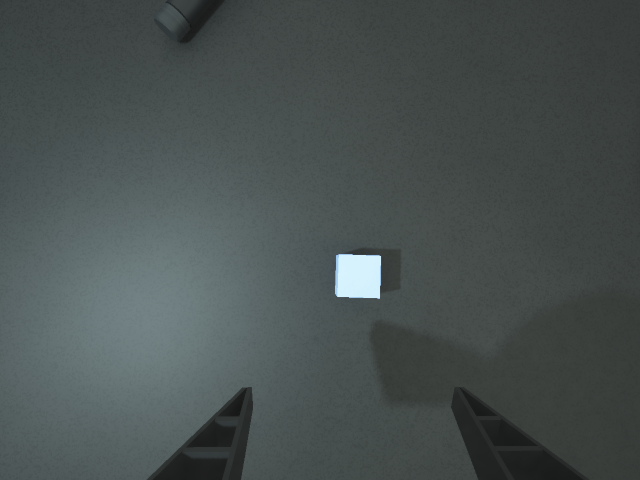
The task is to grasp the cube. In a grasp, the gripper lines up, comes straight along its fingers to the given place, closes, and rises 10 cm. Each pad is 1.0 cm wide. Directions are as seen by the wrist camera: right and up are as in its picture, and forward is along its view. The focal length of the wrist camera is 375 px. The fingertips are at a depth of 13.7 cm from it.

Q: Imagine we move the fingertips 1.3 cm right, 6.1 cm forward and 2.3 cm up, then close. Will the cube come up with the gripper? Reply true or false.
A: false

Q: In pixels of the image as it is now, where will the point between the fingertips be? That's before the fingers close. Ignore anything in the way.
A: (367, 305)

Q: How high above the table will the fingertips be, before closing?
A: 3.0 cm

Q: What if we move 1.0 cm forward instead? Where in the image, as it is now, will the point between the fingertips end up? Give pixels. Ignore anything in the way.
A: (350, 386)

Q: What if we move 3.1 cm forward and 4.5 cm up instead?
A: (346, 267)
